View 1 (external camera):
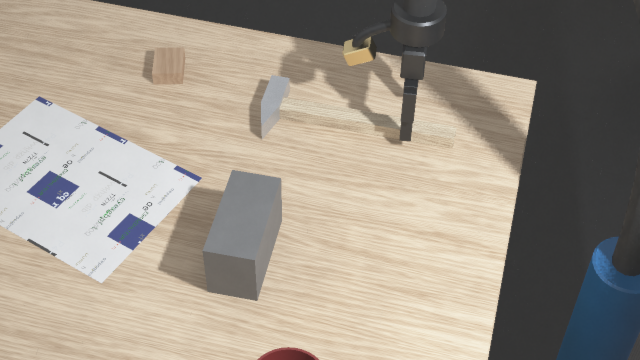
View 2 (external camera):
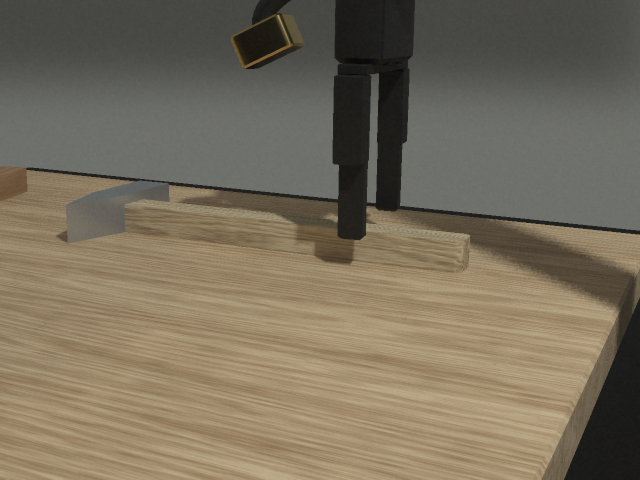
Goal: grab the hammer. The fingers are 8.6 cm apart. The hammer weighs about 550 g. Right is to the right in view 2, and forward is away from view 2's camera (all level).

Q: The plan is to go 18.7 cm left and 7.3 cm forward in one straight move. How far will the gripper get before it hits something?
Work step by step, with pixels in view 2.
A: Path of the gripper's tip: (371, 223) to (118, 198)
Height above the table: 1.9 cm to 1.9 cm
After 18.3 cm, a finger hits the hammer at (98, 199).
Answer: About 18.3 cm
